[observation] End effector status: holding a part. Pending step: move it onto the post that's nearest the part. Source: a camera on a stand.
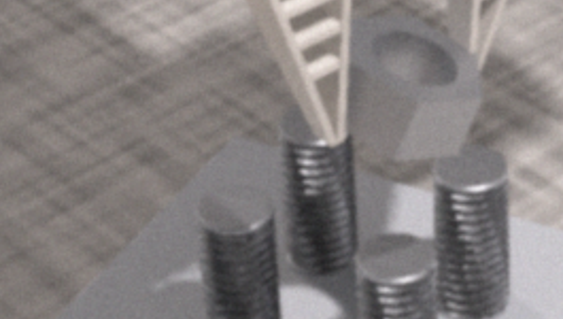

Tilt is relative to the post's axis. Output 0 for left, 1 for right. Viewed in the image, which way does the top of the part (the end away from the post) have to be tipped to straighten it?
0
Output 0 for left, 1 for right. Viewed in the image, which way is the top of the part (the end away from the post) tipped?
1
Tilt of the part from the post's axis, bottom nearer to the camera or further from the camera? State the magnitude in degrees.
nearer, 1°
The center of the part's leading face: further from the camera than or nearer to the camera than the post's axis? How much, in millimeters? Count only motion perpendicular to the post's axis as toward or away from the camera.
0.0 mm
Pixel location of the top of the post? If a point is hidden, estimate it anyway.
(395, 255)
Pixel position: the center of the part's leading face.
(390, 116)
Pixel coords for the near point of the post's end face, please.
(396, 279)
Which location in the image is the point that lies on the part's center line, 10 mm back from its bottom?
(408, 73)
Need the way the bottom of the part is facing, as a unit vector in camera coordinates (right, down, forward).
[-0.36, 0.82, 0.45]
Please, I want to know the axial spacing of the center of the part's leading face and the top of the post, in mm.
32.9 mm
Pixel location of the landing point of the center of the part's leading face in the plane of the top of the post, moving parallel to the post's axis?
(395, 255)
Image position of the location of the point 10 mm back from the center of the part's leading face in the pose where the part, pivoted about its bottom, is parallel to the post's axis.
(389, 72)
